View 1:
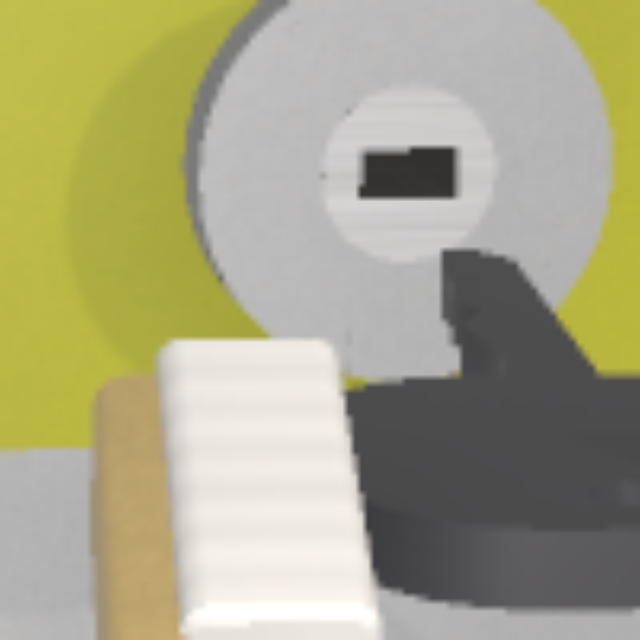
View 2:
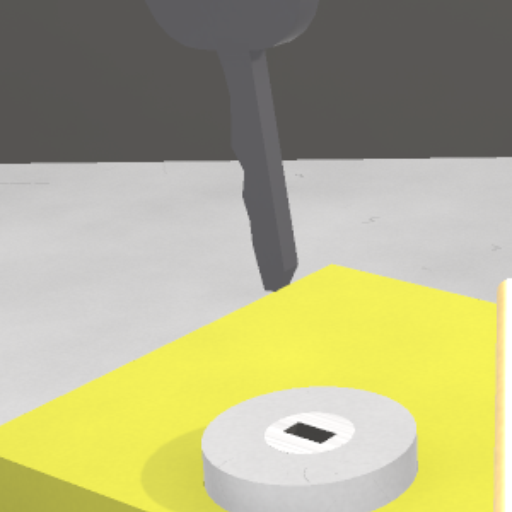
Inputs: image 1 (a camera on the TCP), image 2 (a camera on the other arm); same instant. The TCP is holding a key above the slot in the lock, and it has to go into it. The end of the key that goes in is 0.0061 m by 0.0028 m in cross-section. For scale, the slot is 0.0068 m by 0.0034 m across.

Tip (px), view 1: (456, 270)
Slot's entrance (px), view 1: (408, 173)
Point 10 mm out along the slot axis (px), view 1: (446, 201)
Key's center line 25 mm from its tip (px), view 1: (524, 374)
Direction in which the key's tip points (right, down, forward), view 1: [0.00, -0.19, 0.98]
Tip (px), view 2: (277, 287)
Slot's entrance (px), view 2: (309, 432)
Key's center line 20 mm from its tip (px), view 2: (253, 140)
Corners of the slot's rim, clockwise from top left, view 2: (282, 431), (298, 422), (337, 434), (321, 444)
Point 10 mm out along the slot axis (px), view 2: (305, 365)
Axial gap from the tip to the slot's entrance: 21 mm
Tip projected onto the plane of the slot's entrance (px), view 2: (286, 435)
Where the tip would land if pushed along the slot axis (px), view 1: (374, 205)
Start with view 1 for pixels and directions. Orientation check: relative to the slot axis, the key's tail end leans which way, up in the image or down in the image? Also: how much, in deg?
1° down
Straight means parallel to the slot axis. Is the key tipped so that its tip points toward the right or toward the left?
Its tip points toward the right.
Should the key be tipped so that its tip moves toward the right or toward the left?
Its tip should move toward the left.
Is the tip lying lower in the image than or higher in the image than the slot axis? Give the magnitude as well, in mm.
2 mm lower
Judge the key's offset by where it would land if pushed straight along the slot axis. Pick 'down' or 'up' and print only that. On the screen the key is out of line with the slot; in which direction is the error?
down
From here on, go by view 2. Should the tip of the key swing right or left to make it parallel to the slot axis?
Left
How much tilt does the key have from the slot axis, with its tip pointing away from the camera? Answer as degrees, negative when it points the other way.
-3
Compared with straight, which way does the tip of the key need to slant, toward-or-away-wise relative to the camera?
Away from the camera
